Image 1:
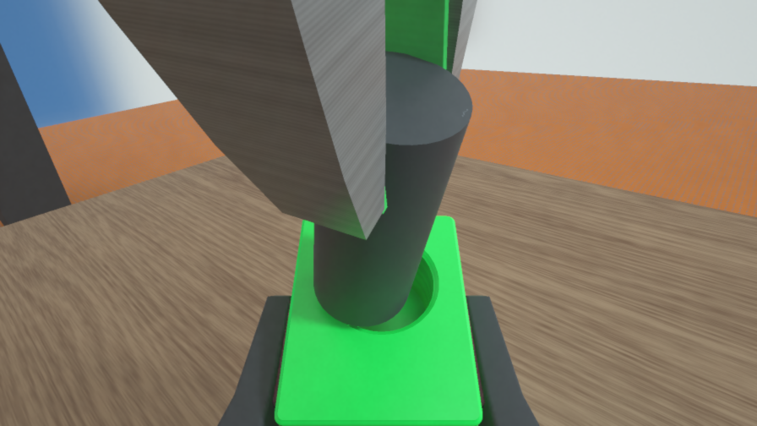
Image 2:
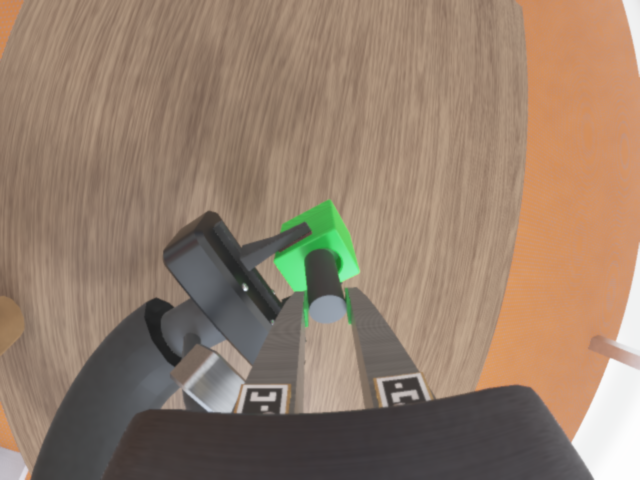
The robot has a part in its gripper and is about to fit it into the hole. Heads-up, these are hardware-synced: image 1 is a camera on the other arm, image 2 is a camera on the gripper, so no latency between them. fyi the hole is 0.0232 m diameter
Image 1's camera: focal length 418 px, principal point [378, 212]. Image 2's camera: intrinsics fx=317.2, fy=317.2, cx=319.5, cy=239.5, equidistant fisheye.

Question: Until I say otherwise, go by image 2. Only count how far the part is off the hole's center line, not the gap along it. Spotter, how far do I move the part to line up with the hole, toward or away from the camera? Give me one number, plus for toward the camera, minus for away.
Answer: -3.0 mm
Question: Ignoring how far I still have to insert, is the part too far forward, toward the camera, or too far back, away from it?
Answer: It's too far forward.
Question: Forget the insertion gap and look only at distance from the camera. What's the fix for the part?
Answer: Move it away from the camera.
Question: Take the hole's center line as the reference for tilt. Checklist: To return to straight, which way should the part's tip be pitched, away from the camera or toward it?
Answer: The tip should be pitched 6° away from the camera.
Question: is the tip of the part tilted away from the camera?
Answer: no
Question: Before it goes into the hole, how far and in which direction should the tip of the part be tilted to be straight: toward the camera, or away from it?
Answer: 6° away from the camera
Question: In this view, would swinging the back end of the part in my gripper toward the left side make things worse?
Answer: No
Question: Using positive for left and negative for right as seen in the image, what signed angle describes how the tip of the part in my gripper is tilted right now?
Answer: 4°
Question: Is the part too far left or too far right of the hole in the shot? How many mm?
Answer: Left, 3.3 mm
